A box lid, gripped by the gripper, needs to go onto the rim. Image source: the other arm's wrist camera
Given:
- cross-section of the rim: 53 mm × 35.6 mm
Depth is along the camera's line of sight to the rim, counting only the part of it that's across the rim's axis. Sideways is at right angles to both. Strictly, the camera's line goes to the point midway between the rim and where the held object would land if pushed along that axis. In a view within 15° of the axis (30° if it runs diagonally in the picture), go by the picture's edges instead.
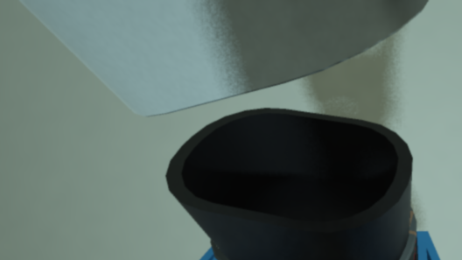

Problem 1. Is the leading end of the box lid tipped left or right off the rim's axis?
right
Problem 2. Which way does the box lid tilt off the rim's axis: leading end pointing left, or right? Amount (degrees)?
14 degrees right
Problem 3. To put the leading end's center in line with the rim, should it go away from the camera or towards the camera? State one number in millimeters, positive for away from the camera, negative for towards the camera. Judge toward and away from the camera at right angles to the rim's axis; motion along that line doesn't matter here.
-4.8
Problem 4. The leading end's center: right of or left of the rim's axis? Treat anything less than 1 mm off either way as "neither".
right
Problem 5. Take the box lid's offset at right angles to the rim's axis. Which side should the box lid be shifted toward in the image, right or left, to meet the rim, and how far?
Left, 4.1 mm
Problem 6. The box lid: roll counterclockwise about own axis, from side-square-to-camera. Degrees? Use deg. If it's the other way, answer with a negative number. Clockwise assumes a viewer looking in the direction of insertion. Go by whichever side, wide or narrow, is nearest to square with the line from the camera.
-33
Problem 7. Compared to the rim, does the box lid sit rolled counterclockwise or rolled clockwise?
counterclockwise
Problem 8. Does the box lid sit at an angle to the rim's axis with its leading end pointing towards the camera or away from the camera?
towards
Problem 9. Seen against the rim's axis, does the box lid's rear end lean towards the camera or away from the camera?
away
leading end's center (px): (276, 42)
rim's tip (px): (292, 159)
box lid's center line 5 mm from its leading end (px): (258, 8)
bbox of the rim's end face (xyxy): [166, 108, 412, 230]
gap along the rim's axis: 20.8 mm
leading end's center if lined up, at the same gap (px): (255, 57)
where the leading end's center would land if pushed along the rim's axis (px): (305, 142)
